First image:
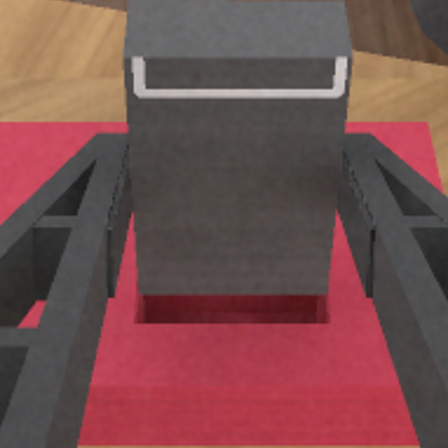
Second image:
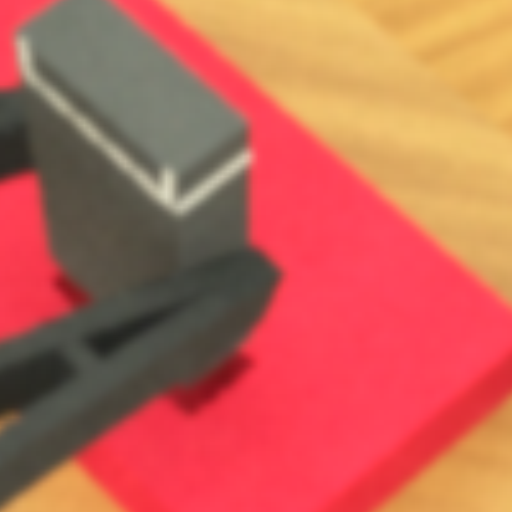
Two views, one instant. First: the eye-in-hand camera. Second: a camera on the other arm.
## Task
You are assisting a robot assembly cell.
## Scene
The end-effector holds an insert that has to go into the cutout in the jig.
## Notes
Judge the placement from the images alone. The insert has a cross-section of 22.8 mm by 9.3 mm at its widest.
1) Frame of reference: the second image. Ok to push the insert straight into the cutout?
Yes. It's lined up and straight, so guide it straight in.
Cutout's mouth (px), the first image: [231, 288]
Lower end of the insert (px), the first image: [232, 263]
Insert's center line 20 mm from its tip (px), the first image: [234, 148]
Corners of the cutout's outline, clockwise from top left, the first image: [141, 257], [321, 257], [327, 321], [136, 321]
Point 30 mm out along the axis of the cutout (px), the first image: [235, 115]
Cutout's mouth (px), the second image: [151, 321]
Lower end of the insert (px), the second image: [149, 297]
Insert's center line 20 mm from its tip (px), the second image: [139, 187]
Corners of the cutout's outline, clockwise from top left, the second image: [48, 281], [115, 230], [257, 362], [189, 416]
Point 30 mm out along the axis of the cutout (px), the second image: [136, 156]
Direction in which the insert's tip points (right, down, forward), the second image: [0.00, 0.41, 0.91]
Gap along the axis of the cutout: 4.9 mm
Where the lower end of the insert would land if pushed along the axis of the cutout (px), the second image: [151, 321]
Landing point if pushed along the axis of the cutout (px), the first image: [231, 288]
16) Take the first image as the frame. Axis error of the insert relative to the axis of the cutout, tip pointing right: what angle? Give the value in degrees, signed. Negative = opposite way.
0
